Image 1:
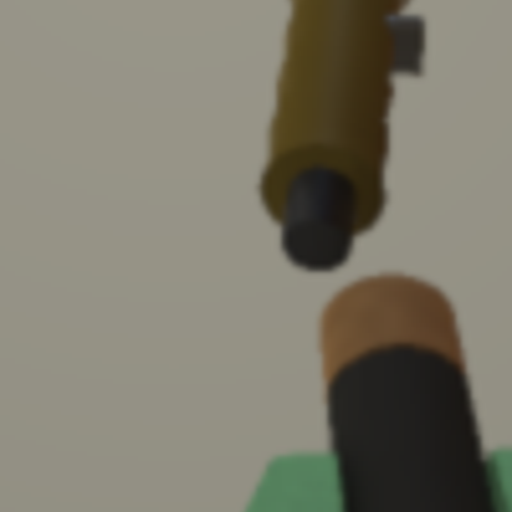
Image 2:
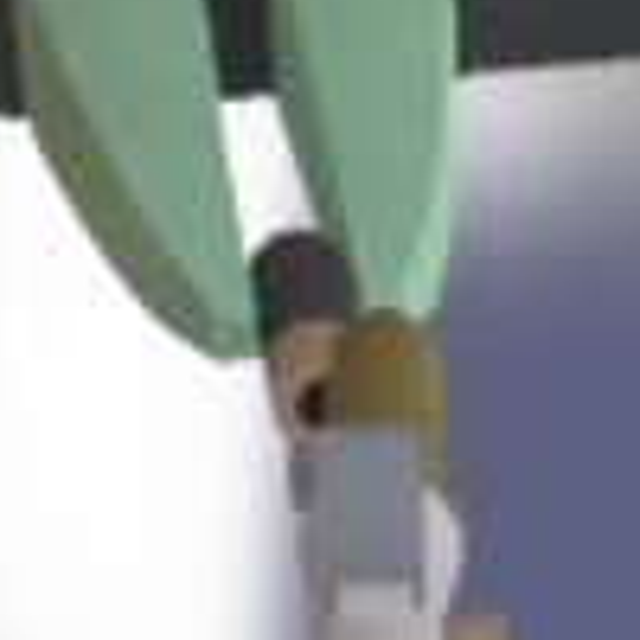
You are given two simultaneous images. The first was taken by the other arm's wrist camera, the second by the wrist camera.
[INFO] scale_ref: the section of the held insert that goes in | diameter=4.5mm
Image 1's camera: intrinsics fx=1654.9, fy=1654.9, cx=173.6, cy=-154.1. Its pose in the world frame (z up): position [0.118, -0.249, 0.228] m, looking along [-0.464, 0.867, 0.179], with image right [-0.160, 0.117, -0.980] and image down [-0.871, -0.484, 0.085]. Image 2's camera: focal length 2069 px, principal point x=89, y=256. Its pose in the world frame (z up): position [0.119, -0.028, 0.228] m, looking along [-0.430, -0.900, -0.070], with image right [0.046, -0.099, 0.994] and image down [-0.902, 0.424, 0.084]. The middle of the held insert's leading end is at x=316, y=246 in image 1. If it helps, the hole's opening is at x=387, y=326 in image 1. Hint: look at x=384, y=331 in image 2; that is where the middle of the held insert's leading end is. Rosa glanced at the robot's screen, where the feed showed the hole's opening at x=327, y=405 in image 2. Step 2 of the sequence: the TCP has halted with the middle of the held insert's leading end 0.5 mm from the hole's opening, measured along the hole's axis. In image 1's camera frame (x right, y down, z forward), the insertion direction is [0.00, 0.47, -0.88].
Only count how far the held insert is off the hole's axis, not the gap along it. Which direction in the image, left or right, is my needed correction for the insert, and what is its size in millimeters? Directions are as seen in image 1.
Right, 3.8 mm

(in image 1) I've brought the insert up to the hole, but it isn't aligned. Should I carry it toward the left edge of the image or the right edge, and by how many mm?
The right edge, 3.8 mm

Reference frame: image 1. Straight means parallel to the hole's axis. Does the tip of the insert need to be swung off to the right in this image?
Yes.

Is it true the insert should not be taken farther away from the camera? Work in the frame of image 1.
No

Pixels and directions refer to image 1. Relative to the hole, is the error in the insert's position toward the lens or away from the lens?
Toward the lens
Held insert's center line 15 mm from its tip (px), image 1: x=333, y=98
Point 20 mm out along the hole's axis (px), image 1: x=357, y=132
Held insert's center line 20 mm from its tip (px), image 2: x=381, y=464
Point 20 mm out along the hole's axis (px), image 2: x=362, y=547
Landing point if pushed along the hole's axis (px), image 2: x=384, y=328
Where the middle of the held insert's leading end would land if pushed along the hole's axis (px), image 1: x=316, y=251

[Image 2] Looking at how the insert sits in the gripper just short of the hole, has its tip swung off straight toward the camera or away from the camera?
Its tip has swung 3° away from the camera.

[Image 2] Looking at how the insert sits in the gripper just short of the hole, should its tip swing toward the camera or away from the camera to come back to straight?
Its tip should swing 3° toward the camera.
